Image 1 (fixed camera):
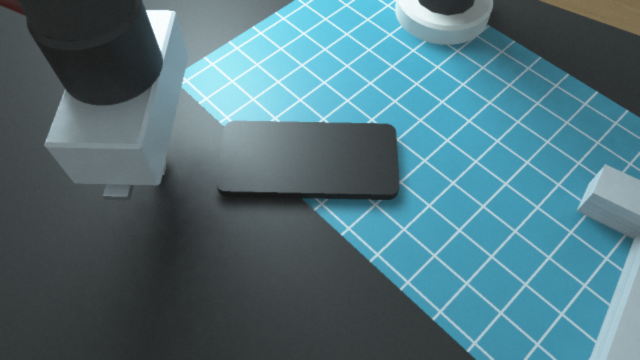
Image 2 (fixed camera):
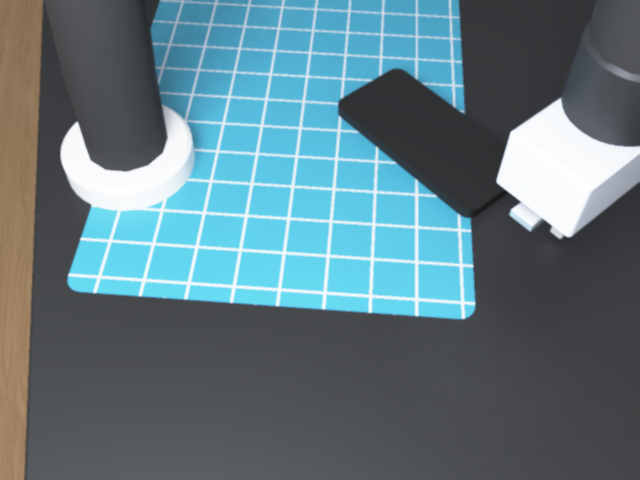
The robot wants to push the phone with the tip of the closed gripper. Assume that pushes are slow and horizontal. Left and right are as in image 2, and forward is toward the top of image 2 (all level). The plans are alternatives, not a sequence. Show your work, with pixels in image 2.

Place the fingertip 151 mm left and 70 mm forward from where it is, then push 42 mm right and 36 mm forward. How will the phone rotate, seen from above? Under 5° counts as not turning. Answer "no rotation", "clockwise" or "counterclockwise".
Center of mass: (430, 138)
Path: (335, 149) to (391, 115)
Looking along the push, its line passes 35 mm left of the center of mass.
Pushing on the left turns it clockwise.
Answer: clockwise

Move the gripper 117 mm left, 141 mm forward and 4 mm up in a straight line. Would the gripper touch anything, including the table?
Path of the gripper's tip: (563, 228) to (378, 79)
Height above the table: 4 mm to 8 mm
After 42 mm, a finger hits the phone at (505, 189).
Answer: Yes

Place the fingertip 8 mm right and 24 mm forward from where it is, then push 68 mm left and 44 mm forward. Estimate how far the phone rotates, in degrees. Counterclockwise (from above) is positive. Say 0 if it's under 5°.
Center of mass: (430, 138)
Path: (568, 200) to (462, 153)
Looking along the push, its line passes 1 mm left of the center of mass.
That leaves almost no lever to turn it.
Answer: 0

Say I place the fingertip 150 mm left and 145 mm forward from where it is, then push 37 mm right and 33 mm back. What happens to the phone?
Center of mass: (430, 138)
Path: (335, 79) to (385, 109)
Looking along the push, its line passes 2 mm left of the center of mass.
That leaves almost no lever to turn it.
Answer: It slides along with almost no turn.

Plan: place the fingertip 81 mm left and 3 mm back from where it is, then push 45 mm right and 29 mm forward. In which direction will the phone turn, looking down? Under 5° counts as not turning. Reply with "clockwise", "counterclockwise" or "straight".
Center of mass: (430, 138)
Path: (441, 230) to (502, 197)
Looking along the push, its line passes 71 mm right of the center of mass.
Pushing on the right turns it counterclockwise.
Answer: counterclockwise

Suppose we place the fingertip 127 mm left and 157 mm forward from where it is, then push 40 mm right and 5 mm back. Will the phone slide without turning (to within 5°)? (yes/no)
Center of mass: (430, 138)
Path: (365, 69) to (416, 74)
Looking along the push, its line passes 67 mm left of the center of mass.
Pushing on the left turns it clockwise.
Answer: no
